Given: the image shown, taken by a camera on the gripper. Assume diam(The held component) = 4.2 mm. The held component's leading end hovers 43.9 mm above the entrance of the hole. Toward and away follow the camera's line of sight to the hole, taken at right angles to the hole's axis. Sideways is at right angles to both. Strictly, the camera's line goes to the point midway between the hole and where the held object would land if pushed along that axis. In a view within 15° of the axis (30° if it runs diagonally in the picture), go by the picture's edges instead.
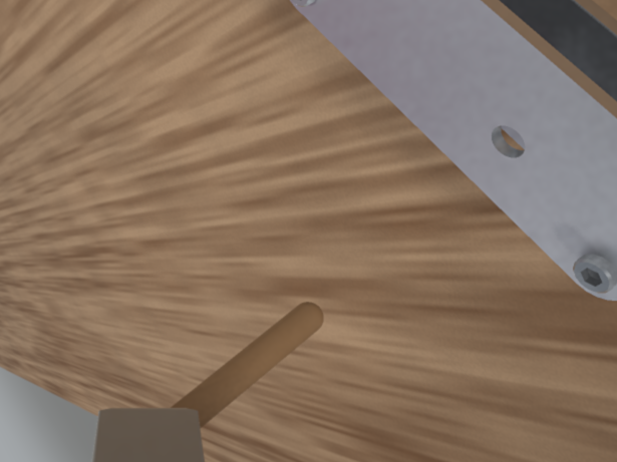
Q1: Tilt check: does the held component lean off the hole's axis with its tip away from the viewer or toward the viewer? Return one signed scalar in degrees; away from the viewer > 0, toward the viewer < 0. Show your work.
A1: Tip at (318, 309)
20 mm back along its center line: (213, 394)
If it were straight, that would be at (211, 394)
The difference has a component of 1.6 px toward the viewer
At about 2.48 px/mm, that's 1.6 / 2.48 = 0.6 mm
Its tail end leans asin(0.6 / 20) = 2° that way, so its tip points away from the viewer
Final answer: 2
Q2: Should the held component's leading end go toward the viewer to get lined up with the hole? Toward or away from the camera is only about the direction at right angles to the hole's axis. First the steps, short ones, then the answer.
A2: Tip at (318, 309), hole at (507, 141)
Gap along the axis ≈ 43.9 mm
Pushed straight in, it lands at (504, 161)
Its miss has a component of 16.3 px away from the viewer
Scale that way ≈ 4.55 px/mm
Offset = 16.3 / 4.55 = 3.6 mm
Final answer: yes
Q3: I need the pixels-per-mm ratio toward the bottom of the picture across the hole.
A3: 6.5
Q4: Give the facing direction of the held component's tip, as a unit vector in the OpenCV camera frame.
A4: [0.77, -0.45, 0.45]
